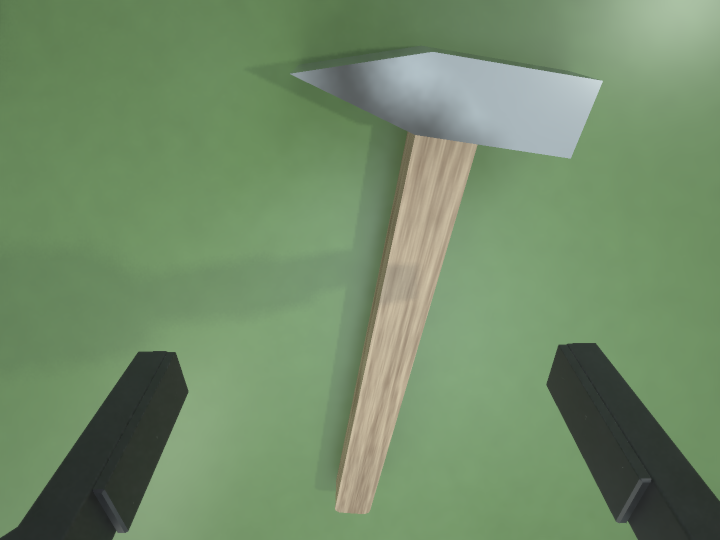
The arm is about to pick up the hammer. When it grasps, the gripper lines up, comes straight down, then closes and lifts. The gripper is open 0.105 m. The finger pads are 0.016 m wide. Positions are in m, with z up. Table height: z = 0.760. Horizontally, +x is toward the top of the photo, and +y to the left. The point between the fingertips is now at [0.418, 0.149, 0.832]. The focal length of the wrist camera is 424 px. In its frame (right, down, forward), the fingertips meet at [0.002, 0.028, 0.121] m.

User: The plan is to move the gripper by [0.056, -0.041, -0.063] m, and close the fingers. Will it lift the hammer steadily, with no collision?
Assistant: Yes.

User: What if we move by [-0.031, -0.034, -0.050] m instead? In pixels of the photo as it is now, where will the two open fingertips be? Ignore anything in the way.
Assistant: [320, 338] and [567, 333]

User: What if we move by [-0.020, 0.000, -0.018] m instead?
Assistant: [213, 376] and [517, 370]

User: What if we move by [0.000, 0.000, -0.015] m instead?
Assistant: [199, 336] and [532, 330]
